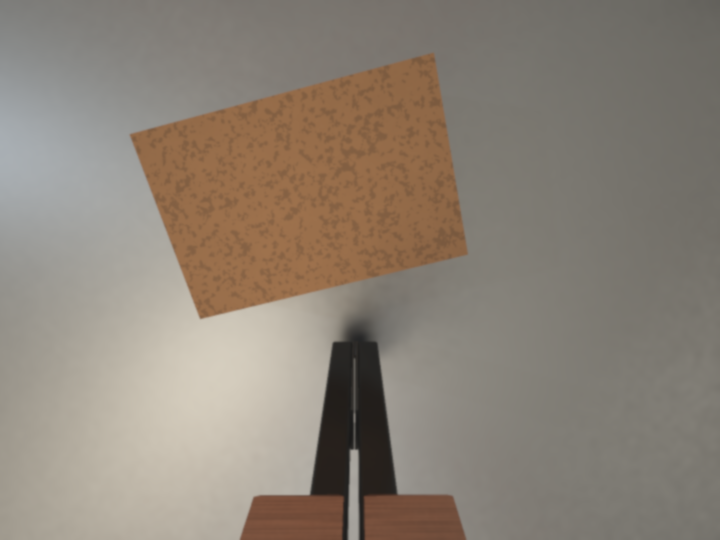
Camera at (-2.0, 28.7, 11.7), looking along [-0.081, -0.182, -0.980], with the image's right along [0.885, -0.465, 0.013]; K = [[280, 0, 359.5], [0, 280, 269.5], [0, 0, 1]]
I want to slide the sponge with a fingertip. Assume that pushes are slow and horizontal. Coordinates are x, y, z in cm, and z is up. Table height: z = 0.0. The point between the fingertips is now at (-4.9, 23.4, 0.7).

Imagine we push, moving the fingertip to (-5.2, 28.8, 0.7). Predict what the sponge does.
It slides, and turns clockwise by about 20° (seen from above).
